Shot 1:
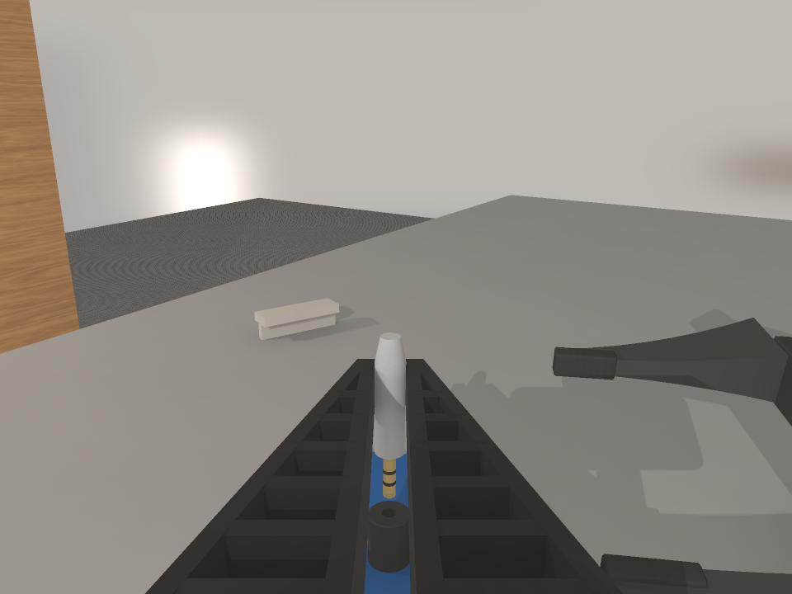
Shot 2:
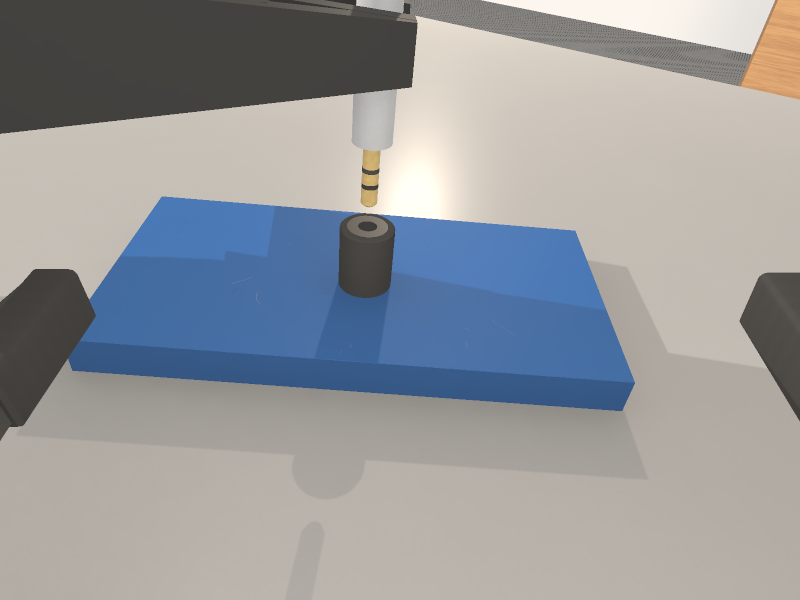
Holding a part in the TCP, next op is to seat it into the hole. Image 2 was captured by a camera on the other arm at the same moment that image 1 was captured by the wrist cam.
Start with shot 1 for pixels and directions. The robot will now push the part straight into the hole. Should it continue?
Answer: Yes. It's lined up and straight, so slide it straight in.
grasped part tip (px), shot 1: (389, 496)
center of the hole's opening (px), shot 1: (389, 512)
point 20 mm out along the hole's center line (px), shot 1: (389, 449)
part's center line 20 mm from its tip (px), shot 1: (389, 431)
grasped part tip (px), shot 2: (368, 204)
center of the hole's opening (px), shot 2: (367, 226)
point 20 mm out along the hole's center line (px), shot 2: (372, 138)
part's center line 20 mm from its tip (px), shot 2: (373, 112)
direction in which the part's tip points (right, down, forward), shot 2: [-0.08, 0.78, 0.62]
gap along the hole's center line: 5.5 mm
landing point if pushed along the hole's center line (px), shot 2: (367, 226)
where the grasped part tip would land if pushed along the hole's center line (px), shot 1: (389, 513)
